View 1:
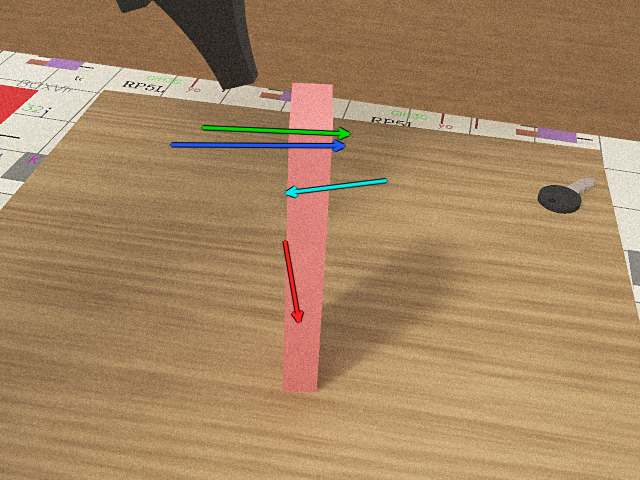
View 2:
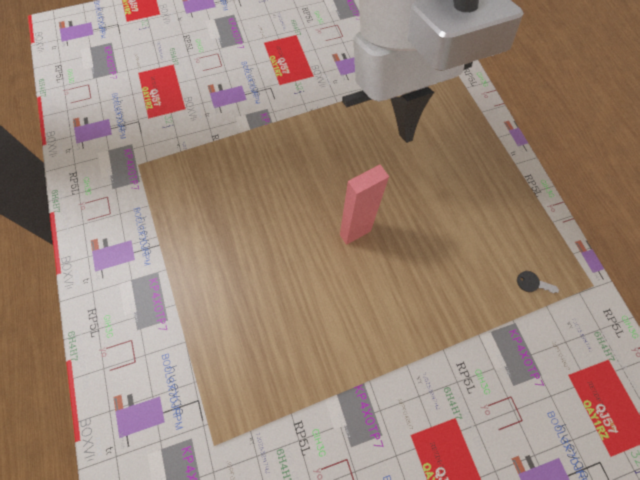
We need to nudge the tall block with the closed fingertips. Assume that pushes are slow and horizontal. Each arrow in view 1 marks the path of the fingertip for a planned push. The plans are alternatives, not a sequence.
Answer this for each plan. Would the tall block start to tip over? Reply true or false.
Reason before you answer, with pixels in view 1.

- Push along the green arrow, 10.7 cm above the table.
Center of mass: (305, 250)
Path: (203, 127) to (347, 133)
The push is 10.7 cm up, and the edge of the base is 0.7 cm past the center of mass.
Tipping takes table friction over about 0.1, and most tables have more.
Answer: true

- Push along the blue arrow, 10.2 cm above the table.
Center of mass: (305, 250)
Path: (172, 144) to (342, 145)
The push is 10.2 cm up, and the edge of the base is 0.7 cm past the center of mass.
Tipping takes table friction over about 0.1, and most tables have more.
Answer: true
